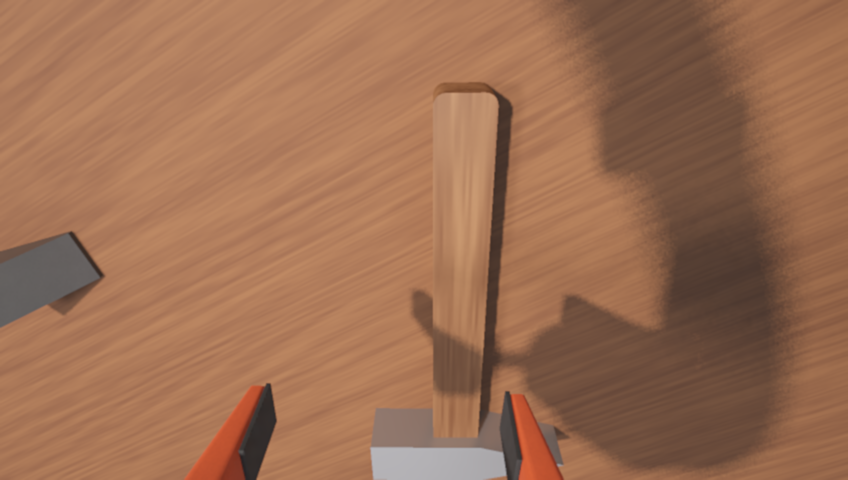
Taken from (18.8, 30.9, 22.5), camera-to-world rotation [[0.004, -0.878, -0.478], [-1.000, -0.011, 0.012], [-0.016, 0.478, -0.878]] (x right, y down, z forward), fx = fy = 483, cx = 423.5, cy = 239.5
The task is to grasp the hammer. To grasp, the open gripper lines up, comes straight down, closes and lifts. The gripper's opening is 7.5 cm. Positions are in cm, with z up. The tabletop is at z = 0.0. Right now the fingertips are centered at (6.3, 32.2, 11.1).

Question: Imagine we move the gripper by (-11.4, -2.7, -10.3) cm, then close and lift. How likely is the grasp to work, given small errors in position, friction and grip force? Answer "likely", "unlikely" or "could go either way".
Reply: likely

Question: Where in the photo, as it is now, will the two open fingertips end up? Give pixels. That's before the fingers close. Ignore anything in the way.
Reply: (390, 405) and (509, 409)
